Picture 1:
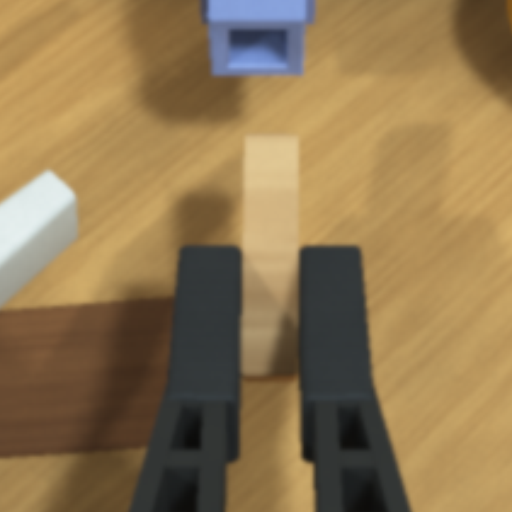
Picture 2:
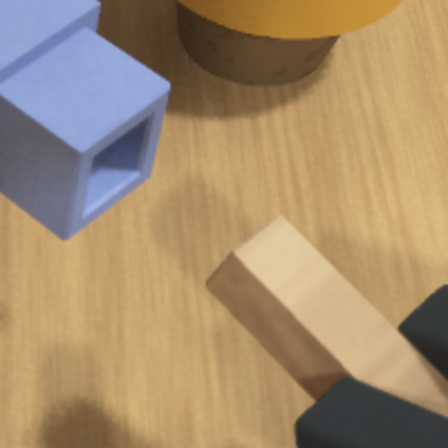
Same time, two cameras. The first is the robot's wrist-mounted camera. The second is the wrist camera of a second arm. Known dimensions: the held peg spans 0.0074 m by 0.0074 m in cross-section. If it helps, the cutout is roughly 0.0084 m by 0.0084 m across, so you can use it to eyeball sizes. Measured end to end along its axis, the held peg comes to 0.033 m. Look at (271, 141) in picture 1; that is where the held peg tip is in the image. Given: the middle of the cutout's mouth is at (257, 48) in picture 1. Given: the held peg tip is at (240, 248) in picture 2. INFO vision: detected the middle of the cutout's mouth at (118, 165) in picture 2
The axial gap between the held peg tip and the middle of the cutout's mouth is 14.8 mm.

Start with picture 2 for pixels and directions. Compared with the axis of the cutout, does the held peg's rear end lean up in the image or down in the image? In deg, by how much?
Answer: 9.8° down
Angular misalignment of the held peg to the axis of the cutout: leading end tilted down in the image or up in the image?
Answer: Up
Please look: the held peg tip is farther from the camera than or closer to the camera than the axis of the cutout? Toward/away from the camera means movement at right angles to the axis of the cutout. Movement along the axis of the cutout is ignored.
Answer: Farther
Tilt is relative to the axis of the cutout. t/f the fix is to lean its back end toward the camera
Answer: true
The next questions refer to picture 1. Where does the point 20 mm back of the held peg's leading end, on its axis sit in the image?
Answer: (270, 281)
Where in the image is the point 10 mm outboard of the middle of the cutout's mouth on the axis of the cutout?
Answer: (256, 104)
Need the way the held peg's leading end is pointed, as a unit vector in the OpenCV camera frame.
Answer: [0.01, -0.97, 0.25]
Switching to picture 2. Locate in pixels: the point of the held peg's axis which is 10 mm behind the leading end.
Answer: (311, 321)
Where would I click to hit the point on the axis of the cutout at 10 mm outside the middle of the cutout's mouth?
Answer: (193, 219)
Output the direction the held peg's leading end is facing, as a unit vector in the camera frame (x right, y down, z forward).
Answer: [-0.65, -0.73, 0.22]
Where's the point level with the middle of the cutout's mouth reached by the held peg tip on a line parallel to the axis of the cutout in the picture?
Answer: (129, 169)
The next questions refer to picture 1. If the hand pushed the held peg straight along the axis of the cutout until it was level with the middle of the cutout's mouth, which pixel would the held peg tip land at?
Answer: (271, 57)
